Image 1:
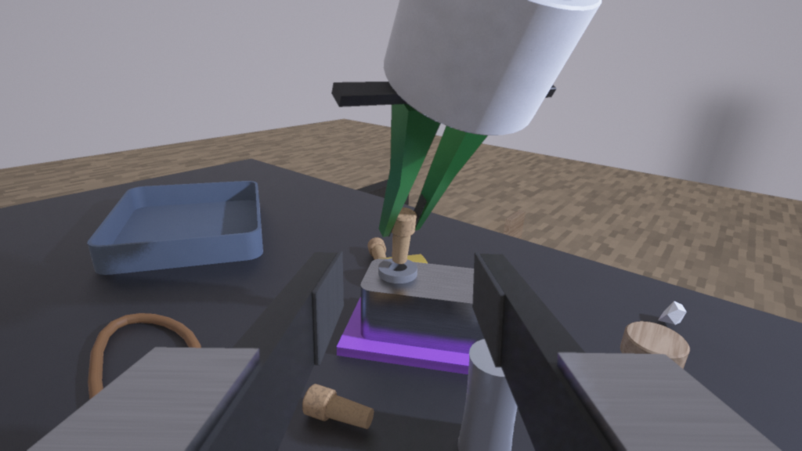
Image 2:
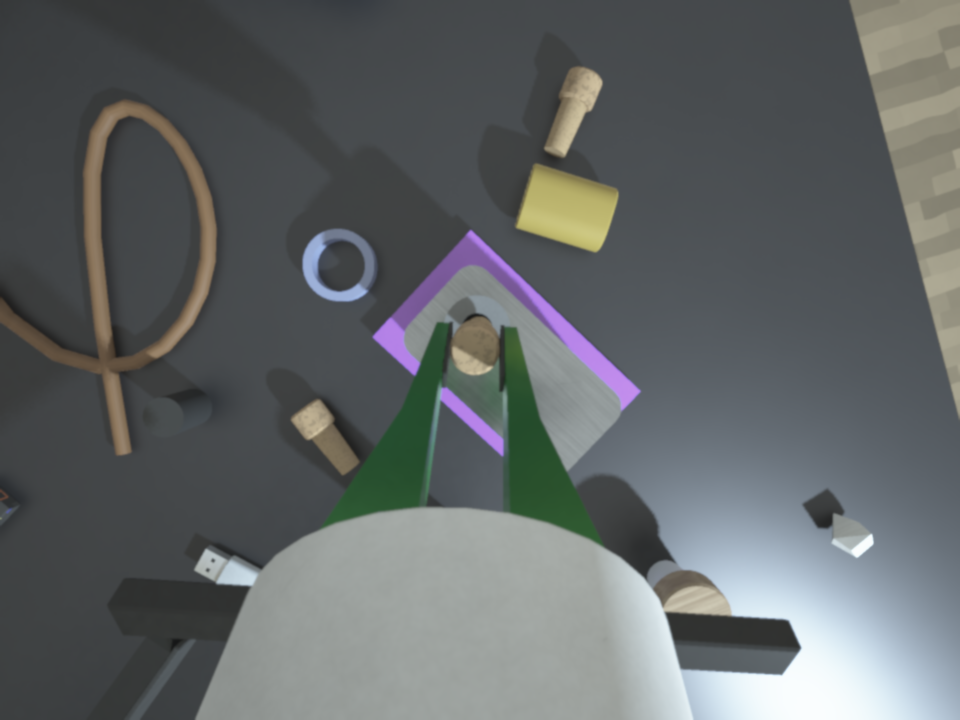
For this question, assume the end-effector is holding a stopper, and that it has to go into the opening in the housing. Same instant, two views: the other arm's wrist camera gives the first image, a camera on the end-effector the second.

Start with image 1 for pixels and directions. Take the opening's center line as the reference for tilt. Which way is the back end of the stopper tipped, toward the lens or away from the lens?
Toward the lens
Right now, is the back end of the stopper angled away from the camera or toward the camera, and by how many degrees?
Toward the camera, 9 degrees
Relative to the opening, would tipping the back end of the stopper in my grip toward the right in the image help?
No
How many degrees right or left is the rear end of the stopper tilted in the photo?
2° right.
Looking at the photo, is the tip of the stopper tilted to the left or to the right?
To the left.
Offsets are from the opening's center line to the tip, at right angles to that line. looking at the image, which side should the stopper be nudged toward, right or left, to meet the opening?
left
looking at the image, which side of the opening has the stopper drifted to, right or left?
right
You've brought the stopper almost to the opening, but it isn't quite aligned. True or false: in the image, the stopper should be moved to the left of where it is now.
True
